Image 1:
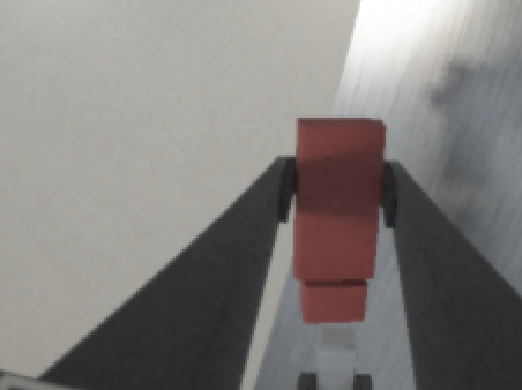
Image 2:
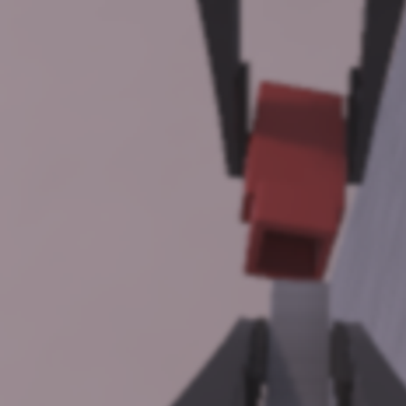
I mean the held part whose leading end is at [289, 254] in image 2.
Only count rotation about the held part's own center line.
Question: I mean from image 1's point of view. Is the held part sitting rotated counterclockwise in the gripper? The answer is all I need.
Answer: yes
